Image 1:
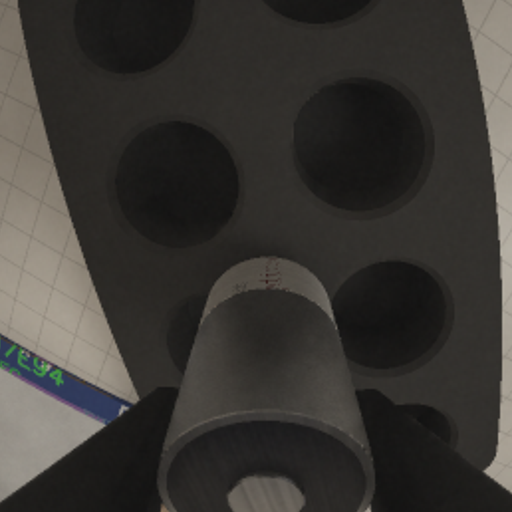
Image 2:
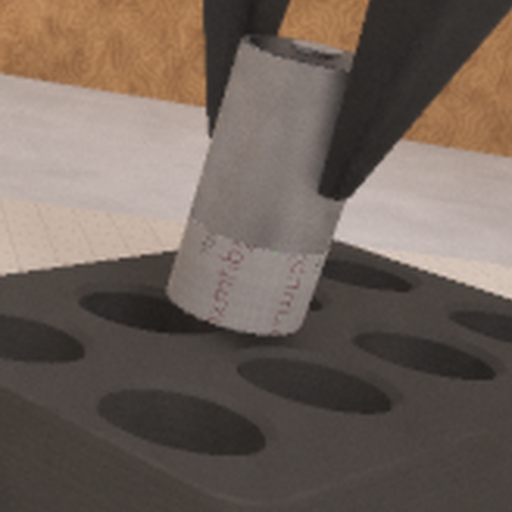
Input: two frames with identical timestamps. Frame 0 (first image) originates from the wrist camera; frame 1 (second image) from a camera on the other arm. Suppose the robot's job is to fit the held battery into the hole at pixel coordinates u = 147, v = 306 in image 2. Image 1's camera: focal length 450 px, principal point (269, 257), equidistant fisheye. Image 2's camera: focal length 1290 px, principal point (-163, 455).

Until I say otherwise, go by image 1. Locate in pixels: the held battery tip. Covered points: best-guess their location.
(268, 315)
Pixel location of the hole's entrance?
(221, 350)
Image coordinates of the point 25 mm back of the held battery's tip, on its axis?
(267, 367)
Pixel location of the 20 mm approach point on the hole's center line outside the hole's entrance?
(207, 390)
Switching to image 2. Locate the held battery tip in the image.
(233, 307)
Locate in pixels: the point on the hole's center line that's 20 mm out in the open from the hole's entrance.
(166, 228)
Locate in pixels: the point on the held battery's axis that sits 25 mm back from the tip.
(265, 208)
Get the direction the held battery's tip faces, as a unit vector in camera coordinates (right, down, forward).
[-0.15, 0.86, 0.49]
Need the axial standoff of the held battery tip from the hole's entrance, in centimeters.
0.46 cm
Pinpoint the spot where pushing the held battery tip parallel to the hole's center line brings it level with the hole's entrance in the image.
(228, 324)
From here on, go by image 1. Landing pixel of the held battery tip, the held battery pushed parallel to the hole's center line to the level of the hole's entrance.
(269, 308)
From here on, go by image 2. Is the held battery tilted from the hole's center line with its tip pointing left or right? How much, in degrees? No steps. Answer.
Left, 3 degrees
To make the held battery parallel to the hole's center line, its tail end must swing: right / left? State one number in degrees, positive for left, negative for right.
3
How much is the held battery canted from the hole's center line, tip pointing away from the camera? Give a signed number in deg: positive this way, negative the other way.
3
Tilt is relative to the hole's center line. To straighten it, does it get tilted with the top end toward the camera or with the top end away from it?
Top away
